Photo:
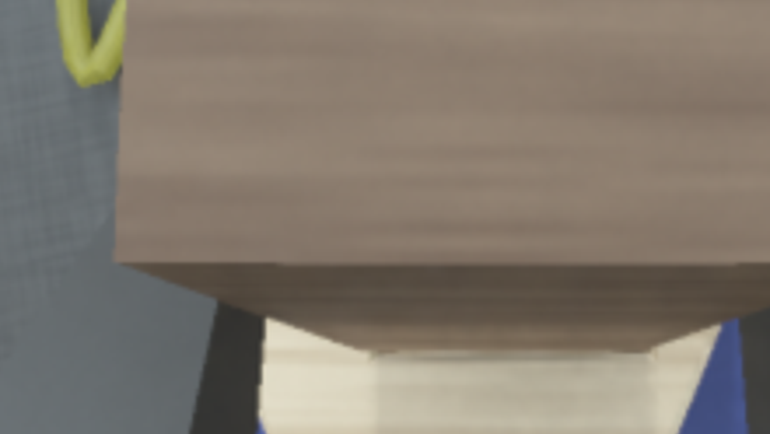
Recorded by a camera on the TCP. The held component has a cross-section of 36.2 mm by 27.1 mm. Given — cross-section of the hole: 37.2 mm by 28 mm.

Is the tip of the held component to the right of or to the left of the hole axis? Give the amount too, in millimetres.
left, 0.1 mm

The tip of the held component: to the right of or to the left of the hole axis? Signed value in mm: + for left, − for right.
0.1
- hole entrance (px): [511, 251]
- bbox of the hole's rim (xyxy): [375, 144, 650, 355]
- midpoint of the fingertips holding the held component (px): [502, 73]

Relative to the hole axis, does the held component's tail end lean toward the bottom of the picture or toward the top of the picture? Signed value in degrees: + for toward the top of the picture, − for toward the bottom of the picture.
4

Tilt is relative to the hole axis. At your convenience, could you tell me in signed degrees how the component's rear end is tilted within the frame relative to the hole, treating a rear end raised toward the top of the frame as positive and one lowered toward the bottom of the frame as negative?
+4°
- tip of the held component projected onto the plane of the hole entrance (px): [510, 249]

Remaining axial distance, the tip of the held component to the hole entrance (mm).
Hard to tell from nearly end-on: about 0 to 13 mm. A look from the side would settle it.

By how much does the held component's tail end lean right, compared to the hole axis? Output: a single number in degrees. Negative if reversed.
7

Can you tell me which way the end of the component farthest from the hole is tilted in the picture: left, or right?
Right
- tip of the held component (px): [501, 246]
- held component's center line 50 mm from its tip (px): [502, 192]
